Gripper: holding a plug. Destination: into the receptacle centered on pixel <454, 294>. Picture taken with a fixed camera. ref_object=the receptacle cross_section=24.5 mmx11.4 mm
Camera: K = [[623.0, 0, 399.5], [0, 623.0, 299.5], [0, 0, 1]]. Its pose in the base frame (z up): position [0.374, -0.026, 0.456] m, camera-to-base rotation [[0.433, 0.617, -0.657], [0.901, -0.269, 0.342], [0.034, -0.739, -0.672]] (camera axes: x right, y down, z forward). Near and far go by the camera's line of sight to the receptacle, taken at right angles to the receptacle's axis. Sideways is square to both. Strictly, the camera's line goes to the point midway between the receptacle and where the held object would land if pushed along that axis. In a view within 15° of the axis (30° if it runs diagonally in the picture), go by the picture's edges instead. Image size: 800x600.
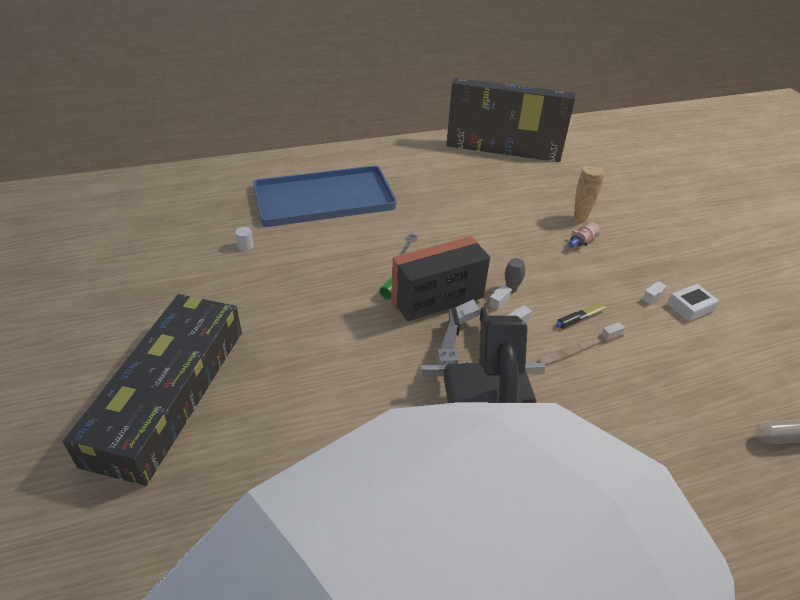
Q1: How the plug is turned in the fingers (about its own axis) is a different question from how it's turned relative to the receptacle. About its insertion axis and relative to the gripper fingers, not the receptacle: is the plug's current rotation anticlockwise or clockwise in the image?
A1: anticlockwise
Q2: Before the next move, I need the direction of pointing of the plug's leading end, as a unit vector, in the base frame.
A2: [-0.98, 0.11, 0.16]
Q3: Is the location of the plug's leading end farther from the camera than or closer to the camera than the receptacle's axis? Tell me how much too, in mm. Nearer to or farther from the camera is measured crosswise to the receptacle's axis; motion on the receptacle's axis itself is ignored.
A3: farther, 9.1 mm
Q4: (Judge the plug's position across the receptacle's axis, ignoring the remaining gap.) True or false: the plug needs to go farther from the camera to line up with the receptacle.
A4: False
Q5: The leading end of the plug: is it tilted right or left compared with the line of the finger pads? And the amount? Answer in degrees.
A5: left, 16°
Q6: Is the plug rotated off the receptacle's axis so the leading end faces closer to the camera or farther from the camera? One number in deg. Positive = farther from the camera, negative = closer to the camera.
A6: -4
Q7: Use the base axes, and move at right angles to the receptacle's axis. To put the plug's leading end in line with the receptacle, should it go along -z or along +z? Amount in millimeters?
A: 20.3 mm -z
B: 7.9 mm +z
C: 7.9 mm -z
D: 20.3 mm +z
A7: B
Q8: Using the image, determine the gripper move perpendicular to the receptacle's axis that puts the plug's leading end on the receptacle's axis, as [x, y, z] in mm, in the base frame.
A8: [0.0, -4.6, 7.9]
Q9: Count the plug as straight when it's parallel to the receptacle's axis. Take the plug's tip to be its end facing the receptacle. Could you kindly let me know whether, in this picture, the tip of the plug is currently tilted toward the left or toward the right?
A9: The tip is tilted toward the right.
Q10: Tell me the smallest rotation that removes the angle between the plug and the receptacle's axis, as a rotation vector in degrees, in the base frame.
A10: [0, -9, 6]
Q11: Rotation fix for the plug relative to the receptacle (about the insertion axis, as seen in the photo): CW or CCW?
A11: CW
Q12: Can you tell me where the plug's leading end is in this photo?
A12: (463,306)
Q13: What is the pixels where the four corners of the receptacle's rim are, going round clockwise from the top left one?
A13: (445,293), (465,287), (464,295), (444,301)
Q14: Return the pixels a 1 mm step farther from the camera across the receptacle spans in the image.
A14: 0.6
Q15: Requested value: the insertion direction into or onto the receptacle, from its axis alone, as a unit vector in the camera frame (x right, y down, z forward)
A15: [-0.43, -0.62, 0.66]
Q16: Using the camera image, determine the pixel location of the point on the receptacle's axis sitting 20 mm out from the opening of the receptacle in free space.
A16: (464,306)
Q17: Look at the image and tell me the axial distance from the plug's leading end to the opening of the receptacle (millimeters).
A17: 12.5 mm
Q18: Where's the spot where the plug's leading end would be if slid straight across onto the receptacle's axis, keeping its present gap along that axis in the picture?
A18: (460,302)
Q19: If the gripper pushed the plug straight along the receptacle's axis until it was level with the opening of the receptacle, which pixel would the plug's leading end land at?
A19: (458,299)
